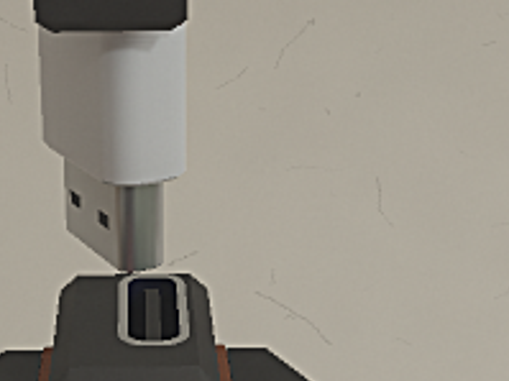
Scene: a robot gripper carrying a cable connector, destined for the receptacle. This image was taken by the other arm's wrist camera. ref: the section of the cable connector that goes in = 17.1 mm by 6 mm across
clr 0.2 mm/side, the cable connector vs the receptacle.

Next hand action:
Roll the cable connector 27.5 deg clockwise, as seen from its tail end. Shift the cable connector 4.8 mm right. Then slide it straight in.
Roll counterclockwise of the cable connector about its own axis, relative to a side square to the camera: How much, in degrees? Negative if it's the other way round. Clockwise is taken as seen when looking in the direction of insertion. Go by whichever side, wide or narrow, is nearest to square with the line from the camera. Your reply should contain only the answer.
26.1
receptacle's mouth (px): [152, 307]
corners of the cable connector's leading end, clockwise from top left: [61, 227], [104, 218], [169, 266], [123, 276]
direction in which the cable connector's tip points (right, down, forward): [0.01, 0.88, 0.48]
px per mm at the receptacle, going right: 8.1
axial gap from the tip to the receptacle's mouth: 8.5 mm
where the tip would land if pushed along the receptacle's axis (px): [114, 308]
